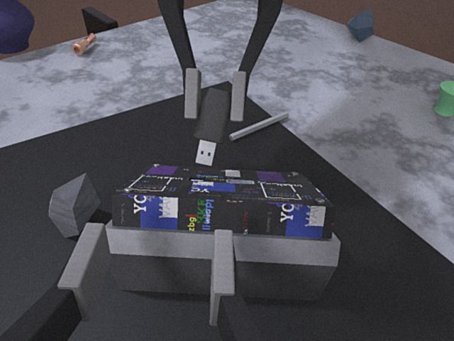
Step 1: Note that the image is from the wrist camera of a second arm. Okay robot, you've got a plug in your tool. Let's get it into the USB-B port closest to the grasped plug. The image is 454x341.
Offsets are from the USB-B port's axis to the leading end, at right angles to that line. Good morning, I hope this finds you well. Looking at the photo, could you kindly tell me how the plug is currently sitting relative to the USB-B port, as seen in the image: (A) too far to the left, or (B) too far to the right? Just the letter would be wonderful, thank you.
B
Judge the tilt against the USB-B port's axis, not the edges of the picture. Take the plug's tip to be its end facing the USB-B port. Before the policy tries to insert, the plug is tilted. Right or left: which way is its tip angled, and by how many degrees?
Left, 9 degrees
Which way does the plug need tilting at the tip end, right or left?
Right
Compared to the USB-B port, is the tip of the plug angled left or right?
Left.
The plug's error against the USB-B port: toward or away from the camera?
Toward
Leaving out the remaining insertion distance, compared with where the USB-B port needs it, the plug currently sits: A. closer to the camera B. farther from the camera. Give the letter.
A
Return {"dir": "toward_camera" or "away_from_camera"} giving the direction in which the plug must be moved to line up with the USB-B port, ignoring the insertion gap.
{"dir": "away_from_camera"}
